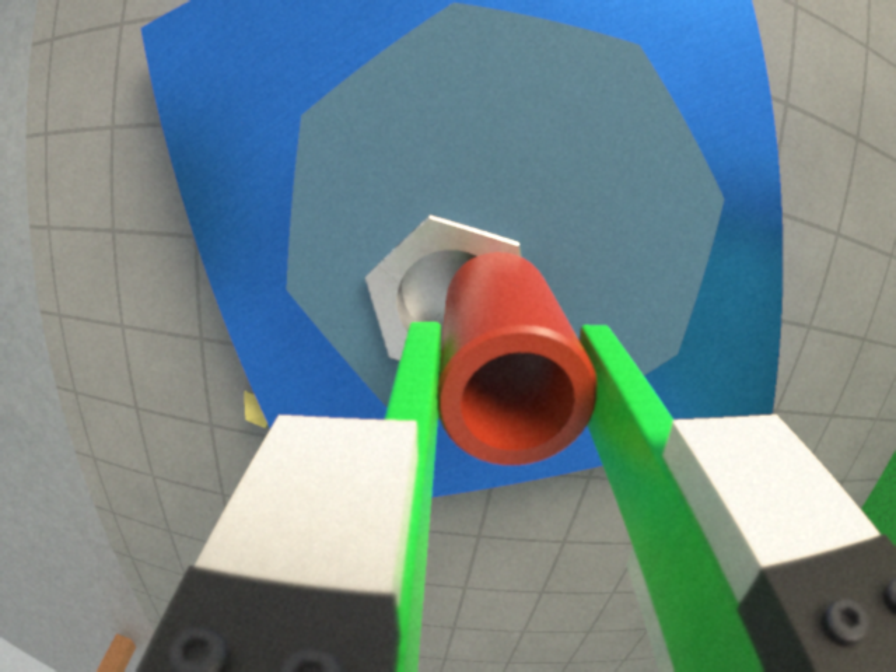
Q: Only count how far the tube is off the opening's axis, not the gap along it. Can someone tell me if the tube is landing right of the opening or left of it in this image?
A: It's landing right of it.
